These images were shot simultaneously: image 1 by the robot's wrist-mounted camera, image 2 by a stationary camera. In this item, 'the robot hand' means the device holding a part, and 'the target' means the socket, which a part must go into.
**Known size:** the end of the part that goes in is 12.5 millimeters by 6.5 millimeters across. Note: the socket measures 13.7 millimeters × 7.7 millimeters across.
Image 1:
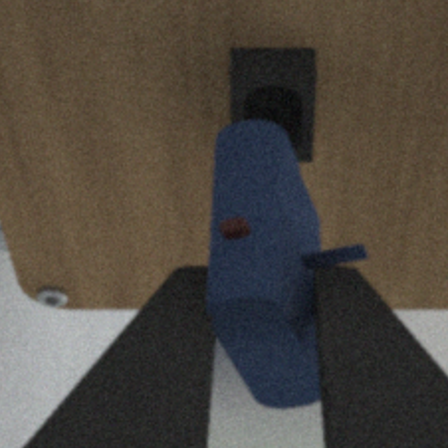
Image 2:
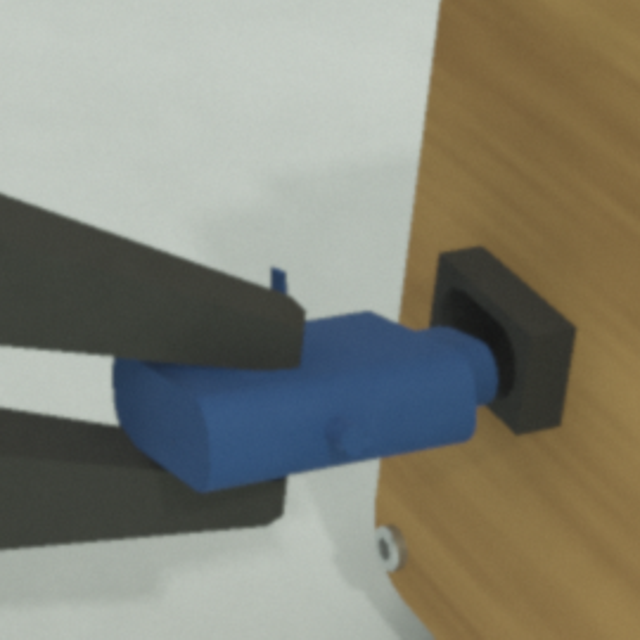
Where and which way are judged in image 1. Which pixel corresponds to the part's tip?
[270, 151]
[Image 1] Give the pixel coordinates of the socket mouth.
[272, 121]
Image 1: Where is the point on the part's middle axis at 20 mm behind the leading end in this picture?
[268, 267]
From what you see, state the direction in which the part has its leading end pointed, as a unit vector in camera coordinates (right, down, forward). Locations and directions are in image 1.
[0.01, -0.76, 0.64]
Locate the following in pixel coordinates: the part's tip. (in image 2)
[466, 364]
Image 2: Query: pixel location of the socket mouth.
[476, 342]
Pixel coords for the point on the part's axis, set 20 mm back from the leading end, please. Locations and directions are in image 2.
[284, 396]
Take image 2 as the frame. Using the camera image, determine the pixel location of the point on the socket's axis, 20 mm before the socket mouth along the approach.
[302, 376]
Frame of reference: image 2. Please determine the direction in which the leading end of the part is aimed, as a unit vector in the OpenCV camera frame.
[0.92, -0.10, 0.38]
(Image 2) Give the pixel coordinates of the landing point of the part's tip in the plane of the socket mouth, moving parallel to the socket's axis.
[491, 359]
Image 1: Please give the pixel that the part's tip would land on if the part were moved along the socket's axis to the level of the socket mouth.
[270, 135]
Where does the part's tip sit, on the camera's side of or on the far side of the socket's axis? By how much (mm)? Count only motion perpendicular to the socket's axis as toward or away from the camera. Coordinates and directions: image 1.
2.8 mm to the far side
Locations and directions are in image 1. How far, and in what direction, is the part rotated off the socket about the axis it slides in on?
17 degrees counterclockwise
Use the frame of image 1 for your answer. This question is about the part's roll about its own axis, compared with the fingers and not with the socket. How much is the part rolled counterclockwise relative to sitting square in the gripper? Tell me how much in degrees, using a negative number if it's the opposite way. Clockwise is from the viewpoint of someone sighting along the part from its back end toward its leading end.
17
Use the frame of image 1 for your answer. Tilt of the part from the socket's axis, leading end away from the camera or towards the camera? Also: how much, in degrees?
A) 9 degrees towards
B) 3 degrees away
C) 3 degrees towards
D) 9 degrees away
B
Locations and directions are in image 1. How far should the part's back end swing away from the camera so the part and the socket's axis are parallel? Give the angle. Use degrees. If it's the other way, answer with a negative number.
3
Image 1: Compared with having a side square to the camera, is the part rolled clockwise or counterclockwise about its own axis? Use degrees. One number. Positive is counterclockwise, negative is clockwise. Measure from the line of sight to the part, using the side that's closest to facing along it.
18
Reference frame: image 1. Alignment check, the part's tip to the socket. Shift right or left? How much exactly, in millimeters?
0.4 mm right
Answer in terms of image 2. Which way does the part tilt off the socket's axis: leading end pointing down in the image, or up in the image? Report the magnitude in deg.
1 degree down
